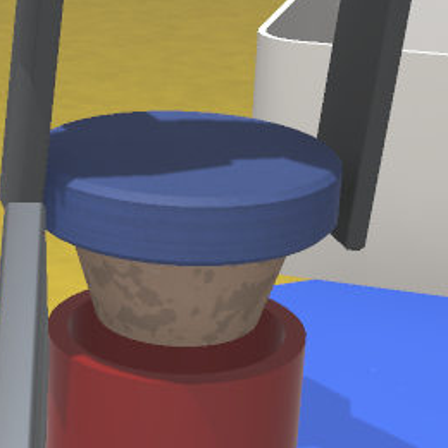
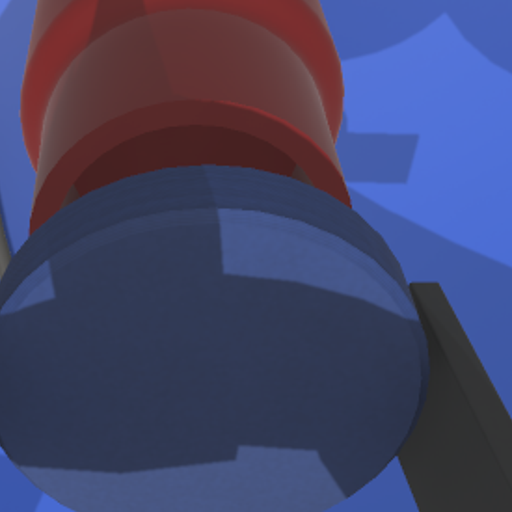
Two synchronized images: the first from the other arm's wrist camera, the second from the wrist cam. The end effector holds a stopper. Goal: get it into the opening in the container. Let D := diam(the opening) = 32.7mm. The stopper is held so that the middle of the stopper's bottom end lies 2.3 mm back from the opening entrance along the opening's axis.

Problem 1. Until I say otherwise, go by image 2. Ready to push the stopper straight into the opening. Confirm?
Yes. It's lined up and straight, so guide it straight in.
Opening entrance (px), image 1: [176, 326]
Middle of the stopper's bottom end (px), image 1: [177, 312]
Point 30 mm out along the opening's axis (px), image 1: [185, 135]
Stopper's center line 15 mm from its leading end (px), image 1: [181, 219]
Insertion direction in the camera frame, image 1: [-0.02, 0.93, 0.37]
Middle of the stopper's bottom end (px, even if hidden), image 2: [188, 257]
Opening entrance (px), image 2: [187, 245]
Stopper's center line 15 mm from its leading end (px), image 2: [194, 335]
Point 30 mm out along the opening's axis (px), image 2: [199, 415]
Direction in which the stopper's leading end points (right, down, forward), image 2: [0.09, -0.63, 0.78]
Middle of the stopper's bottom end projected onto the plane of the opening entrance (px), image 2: [187, 246]
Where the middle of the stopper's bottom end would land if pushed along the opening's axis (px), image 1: [176, 327]
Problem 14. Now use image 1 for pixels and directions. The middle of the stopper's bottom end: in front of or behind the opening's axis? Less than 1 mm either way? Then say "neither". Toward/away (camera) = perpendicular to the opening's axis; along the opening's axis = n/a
neither
